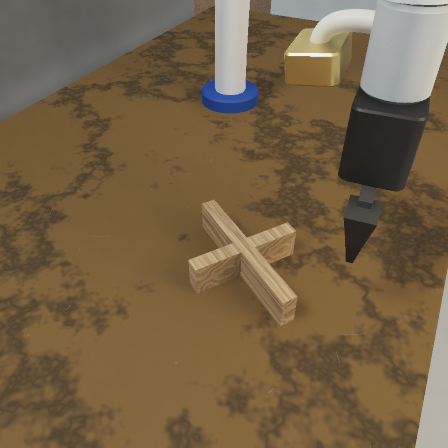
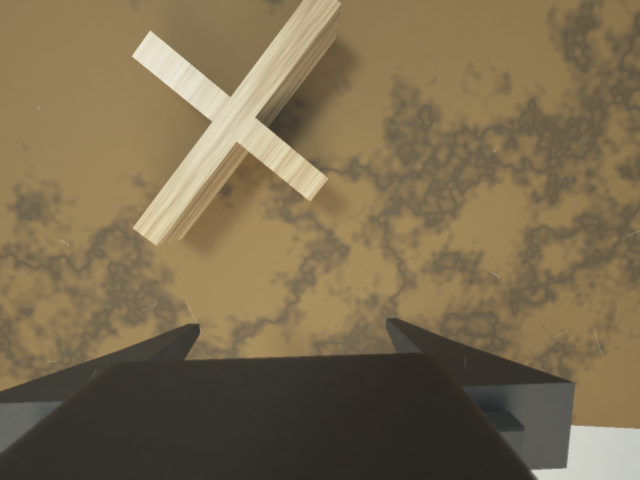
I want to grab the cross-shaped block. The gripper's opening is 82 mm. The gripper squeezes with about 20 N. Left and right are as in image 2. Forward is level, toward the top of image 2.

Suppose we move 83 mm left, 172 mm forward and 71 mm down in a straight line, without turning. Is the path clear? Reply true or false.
false
